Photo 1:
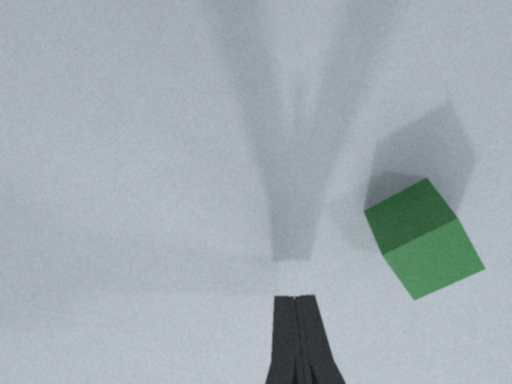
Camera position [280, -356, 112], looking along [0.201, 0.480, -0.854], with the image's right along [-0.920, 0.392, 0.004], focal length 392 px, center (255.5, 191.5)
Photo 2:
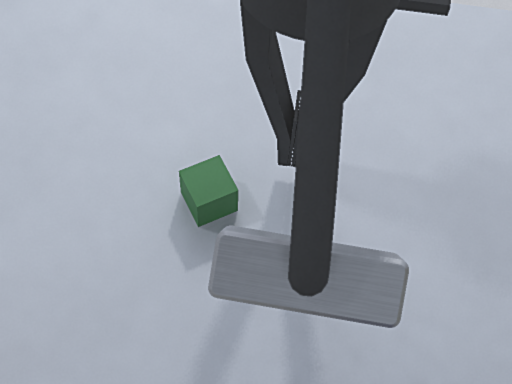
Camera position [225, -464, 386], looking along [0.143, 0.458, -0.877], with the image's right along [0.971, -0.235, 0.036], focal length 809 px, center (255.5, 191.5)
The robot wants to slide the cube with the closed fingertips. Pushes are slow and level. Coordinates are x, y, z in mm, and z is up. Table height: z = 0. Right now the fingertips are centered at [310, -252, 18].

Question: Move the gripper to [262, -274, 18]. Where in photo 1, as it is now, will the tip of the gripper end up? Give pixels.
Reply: [417, 224]

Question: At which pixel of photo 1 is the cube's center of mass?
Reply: [420, 238]

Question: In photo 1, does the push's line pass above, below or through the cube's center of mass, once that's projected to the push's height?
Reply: Above it

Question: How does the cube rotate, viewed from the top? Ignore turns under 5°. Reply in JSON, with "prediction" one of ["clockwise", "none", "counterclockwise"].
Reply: {"prediction": "clockwise"}
